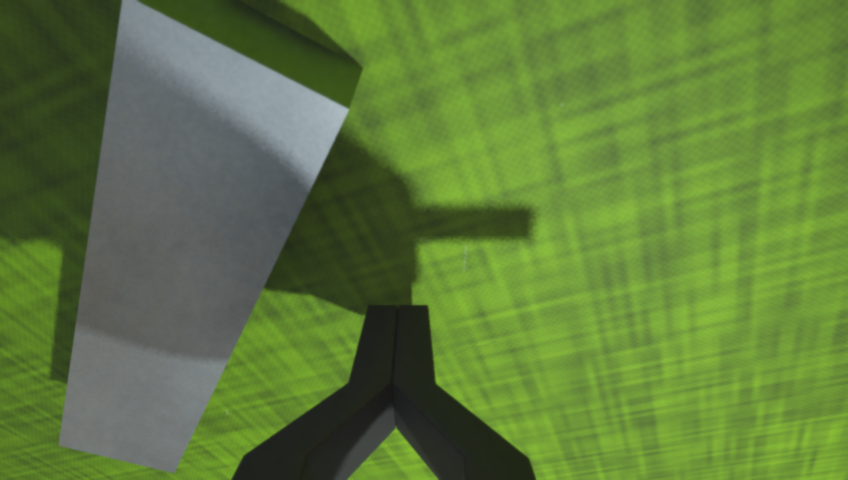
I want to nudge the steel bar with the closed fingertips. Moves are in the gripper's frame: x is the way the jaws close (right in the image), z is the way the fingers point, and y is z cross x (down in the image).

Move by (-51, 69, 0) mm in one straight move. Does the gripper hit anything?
No
